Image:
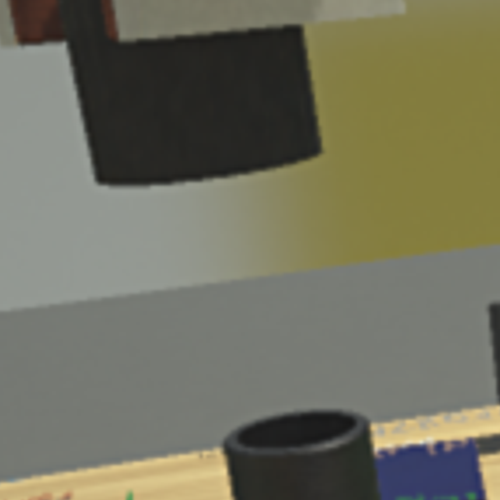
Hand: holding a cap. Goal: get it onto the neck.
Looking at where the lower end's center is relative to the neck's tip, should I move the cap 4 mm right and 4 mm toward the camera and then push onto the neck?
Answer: Yes. It's already straight, so go ahead.

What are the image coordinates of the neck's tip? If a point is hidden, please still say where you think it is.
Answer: (296, 430)

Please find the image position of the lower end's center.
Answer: (210, 166)

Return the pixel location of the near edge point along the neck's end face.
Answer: (300, 450)

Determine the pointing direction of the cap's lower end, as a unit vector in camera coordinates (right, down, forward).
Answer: [0.11, 0.93, 0.35]

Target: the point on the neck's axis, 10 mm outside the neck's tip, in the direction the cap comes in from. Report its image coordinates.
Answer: (280, 329)

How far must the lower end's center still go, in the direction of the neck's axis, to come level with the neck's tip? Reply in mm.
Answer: 25 mm

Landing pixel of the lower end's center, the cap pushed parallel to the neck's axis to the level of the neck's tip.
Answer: (254, 425)

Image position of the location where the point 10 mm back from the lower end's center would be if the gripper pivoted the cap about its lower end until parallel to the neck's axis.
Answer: (191, 55)
